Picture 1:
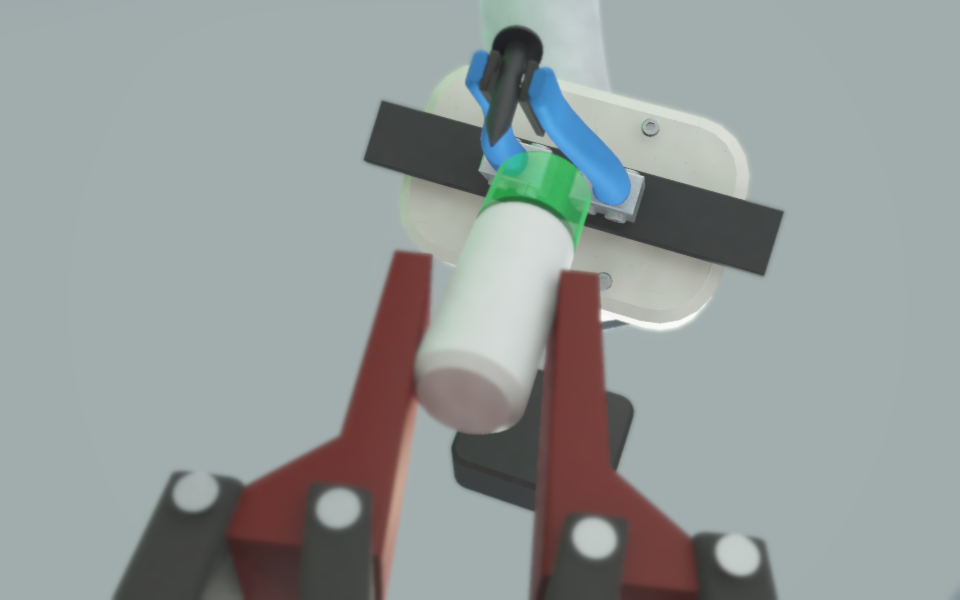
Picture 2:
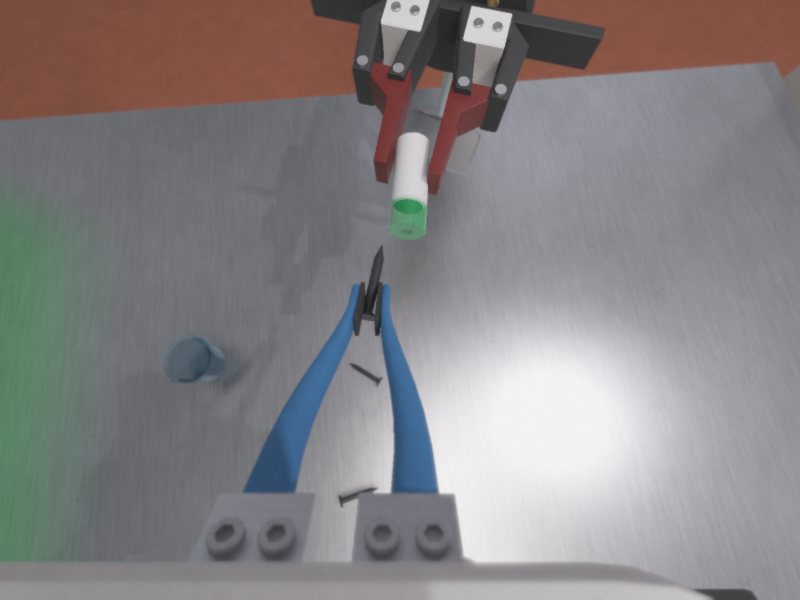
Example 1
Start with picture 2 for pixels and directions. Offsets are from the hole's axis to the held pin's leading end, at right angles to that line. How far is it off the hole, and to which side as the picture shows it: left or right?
10 mm to the left

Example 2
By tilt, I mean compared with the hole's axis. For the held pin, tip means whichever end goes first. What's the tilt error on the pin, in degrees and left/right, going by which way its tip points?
6° right

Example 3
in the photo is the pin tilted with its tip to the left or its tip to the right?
right

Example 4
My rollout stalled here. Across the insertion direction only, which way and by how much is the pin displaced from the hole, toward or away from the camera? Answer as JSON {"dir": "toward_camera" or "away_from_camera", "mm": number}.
{"dir": "away_from_camera", "mm": 2}

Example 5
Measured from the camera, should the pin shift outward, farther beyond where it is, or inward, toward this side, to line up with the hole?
Inward
